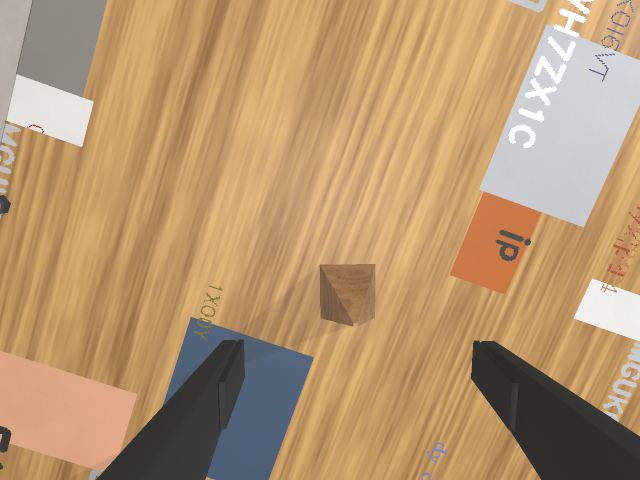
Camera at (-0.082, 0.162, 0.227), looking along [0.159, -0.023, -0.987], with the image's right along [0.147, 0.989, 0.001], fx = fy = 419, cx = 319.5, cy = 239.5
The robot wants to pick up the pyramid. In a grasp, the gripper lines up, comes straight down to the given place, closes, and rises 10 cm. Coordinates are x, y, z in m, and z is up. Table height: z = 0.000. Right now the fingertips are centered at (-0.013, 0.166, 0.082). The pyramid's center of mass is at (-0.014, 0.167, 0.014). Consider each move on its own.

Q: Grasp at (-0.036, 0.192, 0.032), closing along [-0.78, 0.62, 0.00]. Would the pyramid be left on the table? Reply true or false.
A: true

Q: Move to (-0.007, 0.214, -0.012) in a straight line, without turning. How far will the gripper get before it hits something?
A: About 0.072 m

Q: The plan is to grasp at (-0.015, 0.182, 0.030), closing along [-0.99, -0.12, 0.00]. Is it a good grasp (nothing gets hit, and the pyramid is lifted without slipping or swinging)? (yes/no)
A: no

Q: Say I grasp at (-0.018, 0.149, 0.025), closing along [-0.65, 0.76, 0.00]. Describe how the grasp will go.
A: It slips out as the fingers close.

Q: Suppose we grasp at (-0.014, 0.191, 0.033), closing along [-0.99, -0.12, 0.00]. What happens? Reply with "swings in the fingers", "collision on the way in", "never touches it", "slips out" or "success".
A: never touches it

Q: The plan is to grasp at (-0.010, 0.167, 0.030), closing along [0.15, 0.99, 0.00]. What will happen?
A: It's held firmly, and lifts cleanly.

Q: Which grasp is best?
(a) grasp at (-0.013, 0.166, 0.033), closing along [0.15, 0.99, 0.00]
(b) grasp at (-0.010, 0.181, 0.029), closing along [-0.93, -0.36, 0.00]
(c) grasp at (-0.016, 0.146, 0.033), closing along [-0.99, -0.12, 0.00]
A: (a)
